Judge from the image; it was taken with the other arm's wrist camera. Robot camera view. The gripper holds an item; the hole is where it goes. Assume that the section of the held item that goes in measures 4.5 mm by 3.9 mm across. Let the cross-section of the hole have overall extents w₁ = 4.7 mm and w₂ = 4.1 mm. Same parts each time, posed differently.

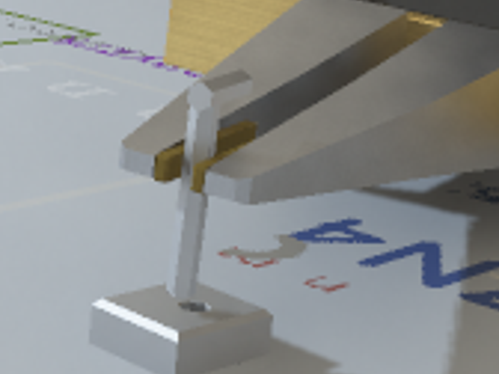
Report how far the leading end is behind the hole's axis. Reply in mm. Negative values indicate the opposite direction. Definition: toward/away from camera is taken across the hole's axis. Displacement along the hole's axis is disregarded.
-2.3

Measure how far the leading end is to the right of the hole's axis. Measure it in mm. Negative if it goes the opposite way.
-2.3

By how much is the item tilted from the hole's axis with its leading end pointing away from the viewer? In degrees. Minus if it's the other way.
+2

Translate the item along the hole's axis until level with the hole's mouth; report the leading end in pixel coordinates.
(178, 310)

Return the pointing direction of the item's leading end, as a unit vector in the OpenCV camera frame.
[-0.13, 0.97, 0.21]

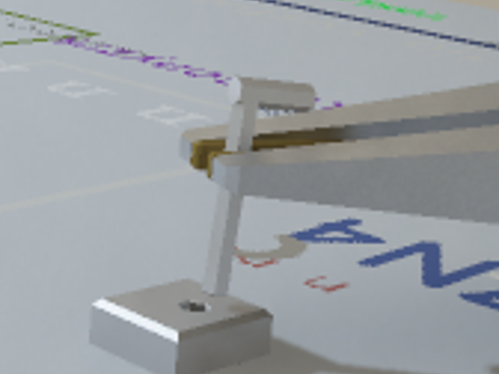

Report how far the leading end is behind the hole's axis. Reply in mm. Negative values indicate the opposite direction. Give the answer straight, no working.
+0.8

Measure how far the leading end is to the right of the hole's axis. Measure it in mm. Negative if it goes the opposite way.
+2.8

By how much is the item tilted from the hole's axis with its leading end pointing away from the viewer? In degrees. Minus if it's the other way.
-5

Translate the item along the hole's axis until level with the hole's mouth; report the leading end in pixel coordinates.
(213, 306)

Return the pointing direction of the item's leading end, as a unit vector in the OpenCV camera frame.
[-0.16, 0.98, 0.08]

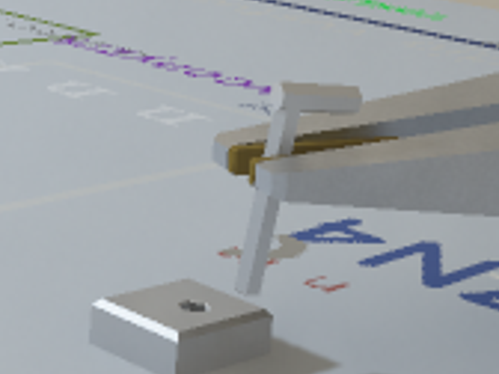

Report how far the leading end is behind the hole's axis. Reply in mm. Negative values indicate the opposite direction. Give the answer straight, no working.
-1.9

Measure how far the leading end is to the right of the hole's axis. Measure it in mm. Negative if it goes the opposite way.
+7.6

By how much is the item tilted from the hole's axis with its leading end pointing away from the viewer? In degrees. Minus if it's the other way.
+6

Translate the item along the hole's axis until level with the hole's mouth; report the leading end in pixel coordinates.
(244, 315)

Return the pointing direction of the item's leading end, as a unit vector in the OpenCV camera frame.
[-0.19, 0.94, 0.27]

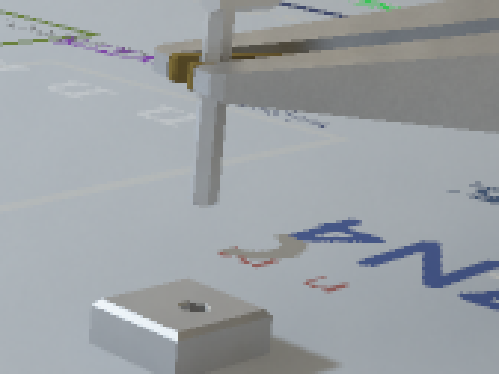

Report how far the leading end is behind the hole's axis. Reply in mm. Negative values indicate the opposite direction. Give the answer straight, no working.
0.0

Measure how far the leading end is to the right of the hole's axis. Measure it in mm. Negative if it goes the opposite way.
0.0

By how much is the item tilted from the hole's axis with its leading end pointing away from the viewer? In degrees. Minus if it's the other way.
0

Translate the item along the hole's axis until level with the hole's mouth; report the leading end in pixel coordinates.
(194, 306)

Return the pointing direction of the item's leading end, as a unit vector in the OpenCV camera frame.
[-0.08, 0.98, 0.17]

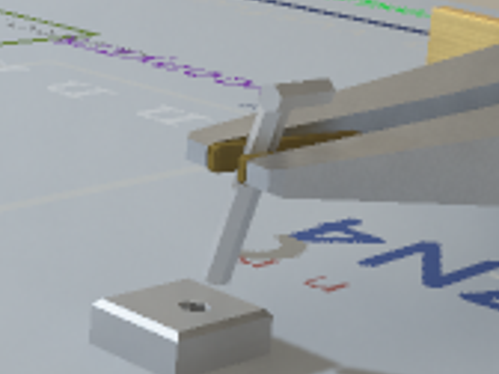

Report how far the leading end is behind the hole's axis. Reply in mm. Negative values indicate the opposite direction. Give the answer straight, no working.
+0.3

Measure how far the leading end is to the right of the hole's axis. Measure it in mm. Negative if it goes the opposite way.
+2.7

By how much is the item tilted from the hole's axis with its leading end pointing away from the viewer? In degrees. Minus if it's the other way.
+10

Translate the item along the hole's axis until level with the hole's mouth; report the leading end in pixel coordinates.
(212, 307)

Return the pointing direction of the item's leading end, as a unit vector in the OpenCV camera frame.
[-0.30, 0.90, 0.33]

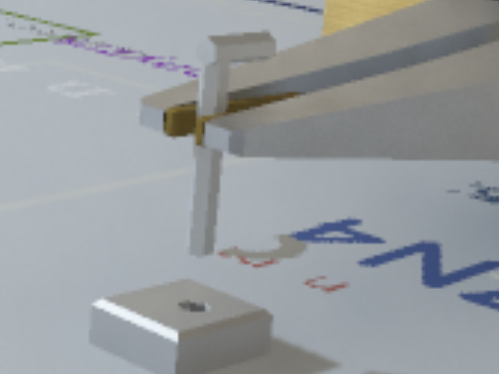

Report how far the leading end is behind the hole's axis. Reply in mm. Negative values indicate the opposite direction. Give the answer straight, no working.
0.0

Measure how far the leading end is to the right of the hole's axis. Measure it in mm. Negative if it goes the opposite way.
0.0

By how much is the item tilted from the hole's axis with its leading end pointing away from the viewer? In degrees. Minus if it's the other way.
0

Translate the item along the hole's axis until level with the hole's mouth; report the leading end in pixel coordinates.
(194, 306)

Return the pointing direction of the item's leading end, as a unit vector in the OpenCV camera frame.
[-0.08, 0.98, 0.17]

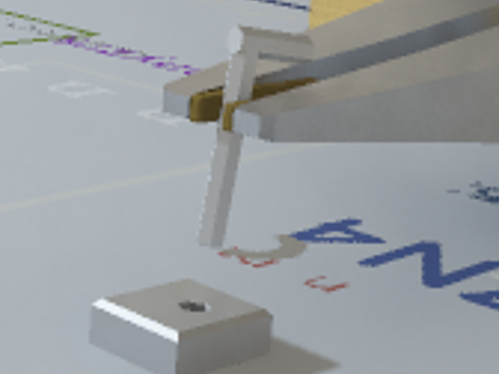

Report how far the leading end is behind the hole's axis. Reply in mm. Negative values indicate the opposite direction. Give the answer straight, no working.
-0.4

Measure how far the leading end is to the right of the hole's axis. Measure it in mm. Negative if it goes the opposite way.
+1.4

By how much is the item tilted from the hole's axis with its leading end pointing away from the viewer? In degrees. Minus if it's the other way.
-6

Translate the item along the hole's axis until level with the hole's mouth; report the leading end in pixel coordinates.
(203, 308)

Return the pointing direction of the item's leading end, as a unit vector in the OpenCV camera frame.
[-0.18, 0.98, 0.07]

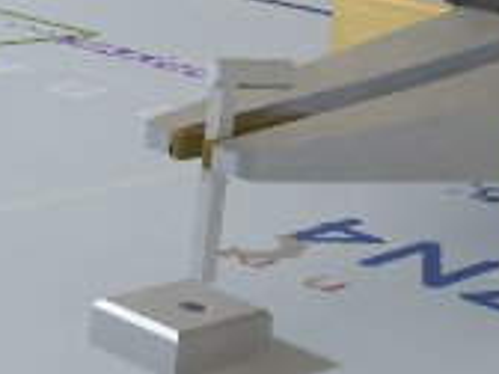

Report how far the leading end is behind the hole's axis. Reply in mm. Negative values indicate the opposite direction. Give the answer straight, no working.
-5.5

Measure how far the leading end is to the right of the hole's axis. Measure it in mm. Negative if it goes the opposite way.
+0.8

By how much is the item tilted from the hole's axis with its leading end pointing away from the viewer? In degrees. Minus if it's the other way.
-2

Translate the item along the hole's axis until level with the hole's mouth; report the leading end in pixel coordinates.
(198, 319)

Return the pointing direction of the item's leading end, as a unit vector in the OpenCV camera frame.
[-0.11, 0.98, 0.14]
